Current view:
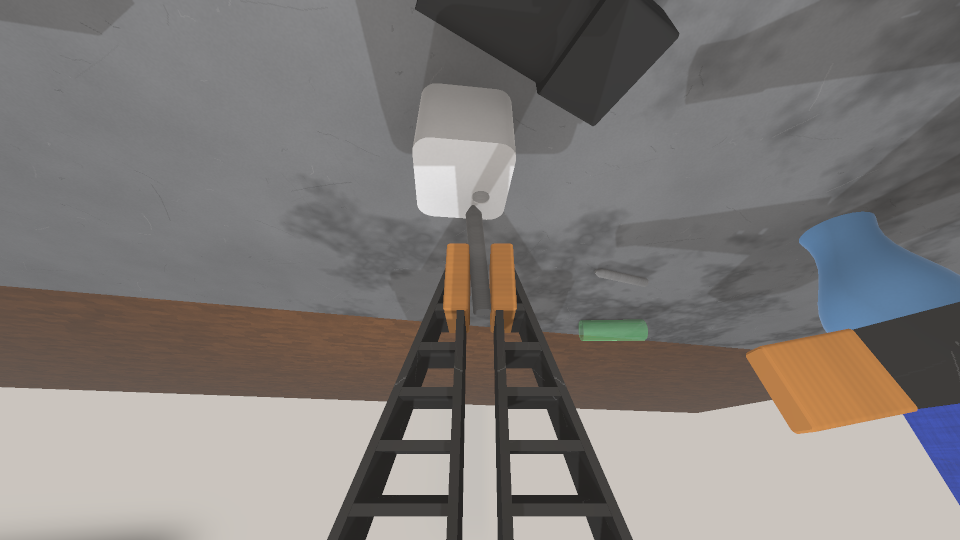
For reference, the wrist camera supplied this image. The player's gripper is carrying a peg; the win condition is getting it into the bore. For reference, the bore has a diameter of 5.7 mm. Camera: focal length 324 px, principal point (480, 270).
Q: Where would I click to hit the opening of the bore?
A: (480, 197)

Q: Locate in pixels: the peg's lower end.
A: (472, 206)

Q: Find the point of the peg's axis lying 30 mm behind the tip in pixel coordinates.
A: (480, 286)

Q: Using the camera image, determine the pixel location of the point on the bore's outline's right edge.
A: (489, 197)

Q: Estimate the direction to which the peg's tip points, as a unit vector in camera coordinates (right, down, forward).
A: [-0.08, -0.89, 0.45]

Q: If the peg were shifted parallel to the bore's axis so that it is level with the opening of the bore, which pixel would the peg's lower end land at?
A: (472, 206)

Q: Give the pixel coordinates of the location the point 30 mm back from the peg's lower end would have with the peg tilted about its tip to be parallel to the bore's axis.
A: (471, 283)

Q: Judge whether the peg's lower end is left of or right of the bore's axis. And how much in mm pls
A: left, 2.6 mm

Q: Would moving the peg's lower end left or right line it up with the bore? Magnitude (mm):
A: right, 2.6 mm

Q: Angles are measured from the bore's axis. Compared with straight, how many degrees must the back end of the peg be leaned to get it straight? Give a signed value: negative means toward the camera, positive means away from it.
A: -4°

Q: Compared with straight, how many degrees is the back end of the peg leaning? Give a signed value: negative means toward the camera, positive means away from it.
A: +4°

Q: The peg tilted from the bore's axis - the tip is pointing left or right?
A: left

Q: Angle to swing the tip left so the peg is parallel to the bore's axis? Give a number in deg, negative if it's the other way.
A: -5

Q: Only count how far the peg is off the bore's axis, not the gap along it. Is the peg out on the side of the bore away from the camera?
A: Yes

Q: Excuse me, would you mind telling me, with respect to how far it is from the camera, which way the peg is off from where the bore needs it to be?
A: Too far from the camera
